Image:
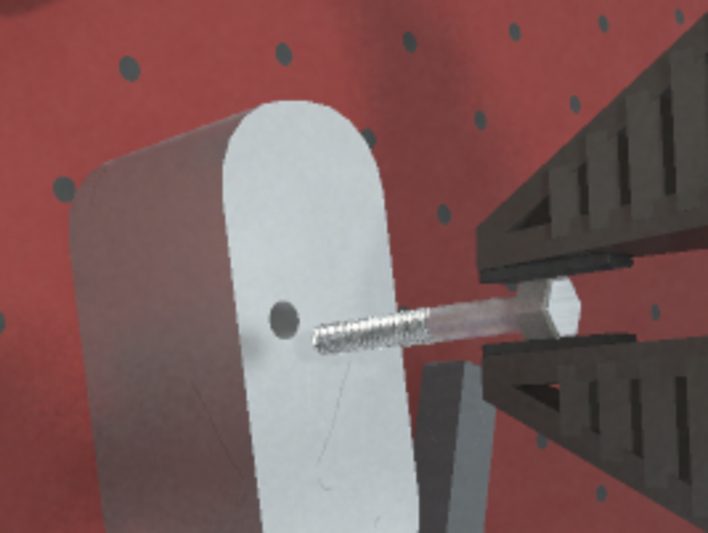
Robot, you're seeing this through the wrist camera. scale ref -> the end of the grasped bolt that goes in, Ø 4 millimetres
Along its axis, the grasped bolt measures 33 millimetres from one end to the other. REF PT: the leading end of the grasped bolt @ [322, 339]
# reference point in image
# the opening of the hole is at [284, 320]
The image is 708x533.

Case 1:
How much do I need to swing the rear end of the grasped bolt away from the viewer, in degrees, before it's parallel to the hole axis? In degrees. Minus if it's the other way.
-4
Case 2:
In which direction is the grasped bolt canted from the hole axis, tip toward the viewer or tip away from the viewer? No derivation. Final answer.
toward
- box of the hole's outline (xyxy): [269, 300, 299, 340]
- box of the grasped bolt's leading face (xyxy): [310, 323, 333, 356]
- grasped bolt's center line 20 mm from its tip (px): [456, 321]
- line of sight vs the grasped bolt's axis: 47 degrees
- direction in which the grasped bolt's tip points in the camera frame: [-0.65, 0.08, 0.76]
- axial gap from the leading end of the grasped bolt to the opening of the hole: 6.7 mm
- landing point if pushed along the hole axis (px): [285, 343]
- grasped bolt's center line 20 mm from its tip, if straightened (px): [449, 326]
